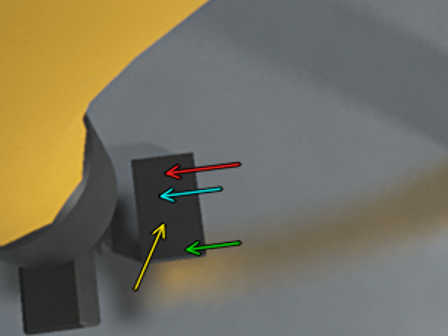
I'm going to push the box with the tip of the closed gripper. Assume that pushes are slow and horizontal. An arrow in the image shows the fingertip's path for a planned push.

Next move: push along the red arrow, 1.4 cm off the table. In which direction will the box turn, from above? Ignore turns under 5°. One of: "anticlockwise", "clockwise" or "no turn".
anticlockwise
